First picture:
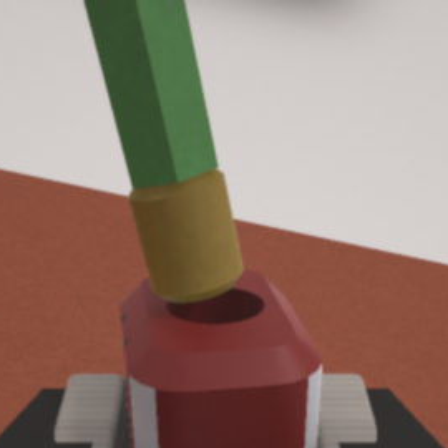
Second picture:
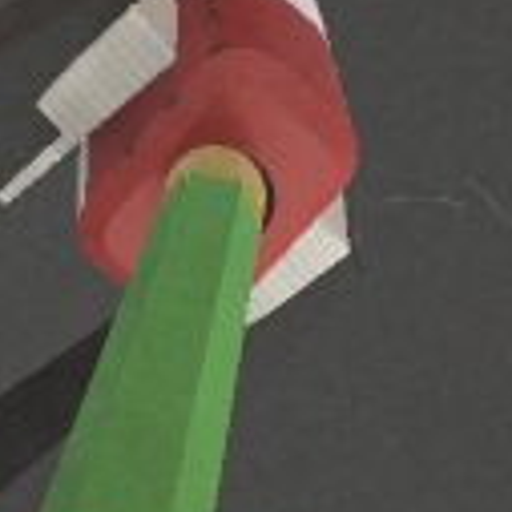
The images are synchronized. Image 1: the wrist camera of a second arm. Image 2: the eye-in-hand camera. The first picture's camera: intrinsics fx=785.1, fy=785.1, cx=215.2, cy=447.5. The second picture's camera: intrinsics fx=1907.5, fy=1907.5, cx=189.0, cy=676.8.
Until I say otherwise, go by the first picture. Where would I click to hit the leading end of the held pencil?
(199,288)

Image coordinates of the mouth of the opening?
(215,304)

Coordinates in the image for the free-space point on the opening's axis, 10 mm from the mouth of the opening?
(214,197)

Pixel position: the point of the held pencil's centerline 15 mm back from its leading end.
(160,120)

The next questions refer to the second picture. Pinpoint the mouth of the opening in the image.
(222,201)

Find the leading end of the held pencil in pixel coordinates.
(215,194)

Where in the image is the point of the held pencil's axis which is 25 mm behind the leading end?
(195,268)

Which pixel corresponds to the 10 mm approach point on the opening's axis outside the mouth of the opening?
(228,248)

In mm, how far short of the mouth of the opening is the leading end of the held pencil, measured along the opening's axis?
1.5 mm

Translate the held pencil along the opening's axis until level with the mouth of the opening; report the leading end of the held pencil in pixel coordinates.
(215,187)

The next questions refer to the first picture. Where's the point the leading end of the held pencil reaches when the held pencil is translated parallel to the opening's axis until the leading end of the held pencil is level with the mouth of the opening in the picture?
(200,303)

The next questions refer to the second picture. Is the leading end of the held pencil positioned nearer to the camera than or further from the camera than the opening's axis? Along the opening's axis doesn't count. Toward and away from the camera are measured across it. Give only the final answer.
nearer

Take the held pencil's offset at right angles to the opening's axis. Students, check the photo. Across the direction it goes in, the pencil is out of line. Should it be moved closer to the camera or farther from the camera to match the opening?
Farther

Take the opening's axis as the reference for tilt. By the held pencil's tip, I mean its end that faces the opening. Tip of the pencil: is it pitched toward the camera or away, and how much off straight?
Away, 11°

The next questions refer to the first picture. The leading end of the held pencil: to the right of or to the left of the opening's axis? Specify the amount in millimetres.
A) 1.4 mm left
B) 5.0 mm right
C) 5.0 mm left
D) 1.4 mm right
A

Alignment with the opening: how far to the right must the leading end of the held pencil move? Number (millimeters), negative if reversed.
1.4
